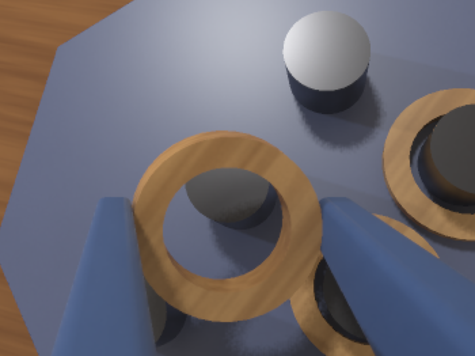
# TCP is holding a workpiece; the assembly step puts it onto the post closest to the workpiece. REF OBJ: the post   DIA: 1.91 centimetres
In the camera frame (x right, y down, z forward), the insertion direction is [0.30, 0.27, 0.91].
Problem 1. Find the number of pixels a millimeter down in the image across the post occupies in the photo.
4.4

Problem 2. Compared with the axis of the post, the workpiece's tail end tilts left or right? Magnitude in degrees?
Right, 16°

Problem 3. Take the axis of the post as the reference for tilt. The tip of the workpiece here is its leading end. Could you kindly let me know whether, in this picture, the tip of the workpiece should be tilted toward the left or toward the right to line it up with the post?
The tip should be tilted toward the right.

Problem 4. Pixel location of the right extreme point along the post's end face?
[269, 178]

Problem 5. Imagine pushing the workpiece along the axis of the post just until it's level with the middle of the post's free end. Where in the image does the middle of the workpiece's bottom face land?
[235, 227]

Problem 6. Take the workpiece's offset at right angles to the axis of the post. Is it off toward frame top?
No

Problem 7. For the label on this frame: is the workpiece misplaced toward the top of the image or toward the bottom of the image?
Bottom

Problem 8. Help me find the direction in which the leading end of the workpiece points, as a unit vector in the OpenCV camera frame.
[0.00, -0.11, 0.99]

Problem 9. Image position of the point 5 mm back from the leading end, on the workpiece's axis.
[225, 228]

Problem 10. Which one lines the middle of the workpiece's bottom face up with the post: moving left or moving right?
Left

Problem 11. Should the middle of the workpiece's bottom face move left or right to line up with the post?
Left

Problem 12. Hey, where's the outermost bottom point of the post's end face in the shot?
[228, 222]

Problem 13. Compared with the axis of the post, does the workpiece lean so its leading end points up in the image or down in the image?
Up

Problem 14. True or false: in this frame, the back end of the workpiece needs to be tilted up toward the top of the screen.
True

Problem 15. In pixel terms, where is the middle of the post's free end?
[226, 179]

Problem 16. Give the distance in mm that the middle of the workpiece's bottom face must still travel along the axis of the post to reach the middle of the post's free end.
Can't tell exactly when looking along the axis: roughly 10 to 28 mm. A look from the side would help.

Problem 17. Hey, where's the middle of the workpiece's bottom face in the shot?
[221, 219]

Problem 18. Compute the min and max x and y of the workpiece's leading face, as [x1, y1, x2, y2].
[130, 130, 311, 307]

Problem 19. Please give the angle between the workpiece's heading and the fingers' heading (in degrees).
8°

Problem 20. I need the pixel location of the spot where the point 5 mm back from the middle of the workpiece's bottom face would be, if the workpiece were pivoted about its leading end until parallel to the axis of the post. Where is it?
[217, 217]
